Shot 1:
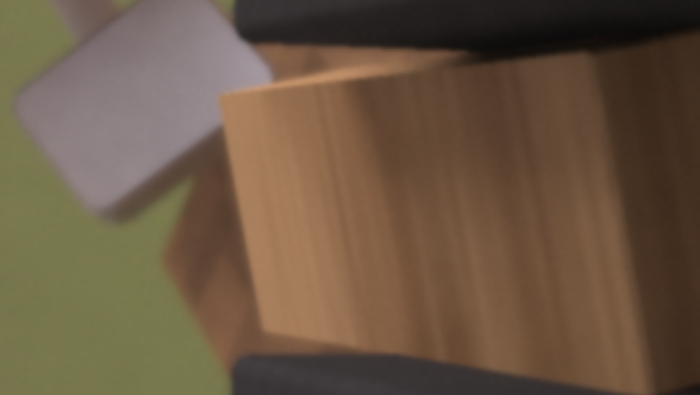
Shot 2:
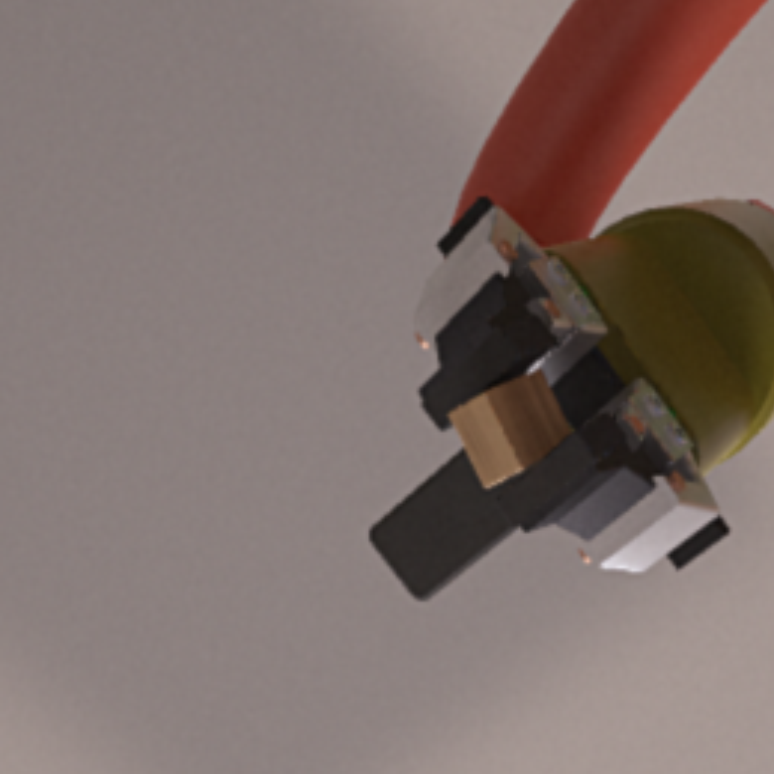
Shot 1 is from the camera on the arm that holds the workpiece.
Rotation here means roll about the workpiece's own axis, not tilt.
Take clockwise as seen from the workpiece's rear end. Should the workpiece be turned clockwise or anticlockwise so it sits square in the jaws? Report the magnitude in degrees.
Clockwise, 12°

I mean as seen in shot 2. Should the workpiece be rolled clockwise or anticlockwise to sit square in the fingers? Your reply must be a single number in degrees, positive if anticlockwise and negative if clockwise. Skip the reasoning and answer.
12

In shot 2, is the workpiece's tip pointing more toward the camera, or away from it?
Toward
